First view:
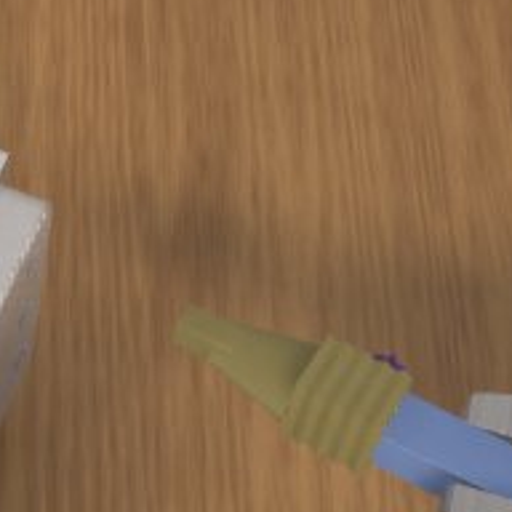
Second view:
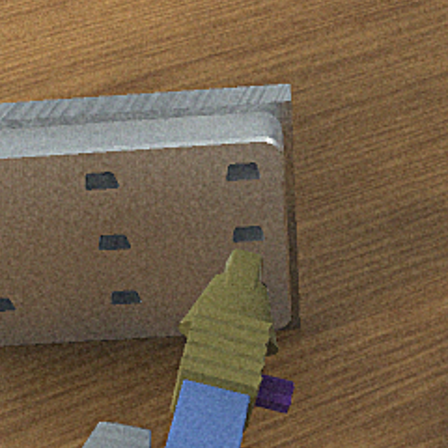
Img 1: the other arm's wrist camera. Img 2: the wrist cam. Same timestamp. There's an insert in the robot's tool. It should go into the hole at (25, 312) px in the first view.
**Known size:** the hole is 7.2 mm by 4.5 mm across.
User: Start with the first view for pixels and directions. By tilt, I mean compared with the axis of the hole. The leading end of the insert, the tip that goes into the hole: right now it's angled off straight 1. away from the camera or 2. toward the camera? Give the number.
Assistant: 1
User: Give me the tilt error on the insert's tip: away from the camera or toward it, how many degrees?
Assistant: Away from the camera, 9°
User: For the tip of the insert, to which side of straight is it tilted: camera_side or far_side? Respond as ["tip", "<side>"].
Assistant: ["tip", "far_side"]
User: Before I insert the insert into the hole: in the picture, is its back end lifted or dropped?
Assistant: Dropped
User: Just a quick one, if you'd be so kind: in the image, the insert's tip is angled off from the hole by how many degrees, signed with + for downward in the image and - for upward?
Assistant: -6°
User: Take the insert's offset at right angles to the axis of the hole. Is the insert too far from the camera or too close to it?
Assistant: Too close to the camera, by 15 mm.
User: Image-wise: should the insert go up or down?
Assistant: Down
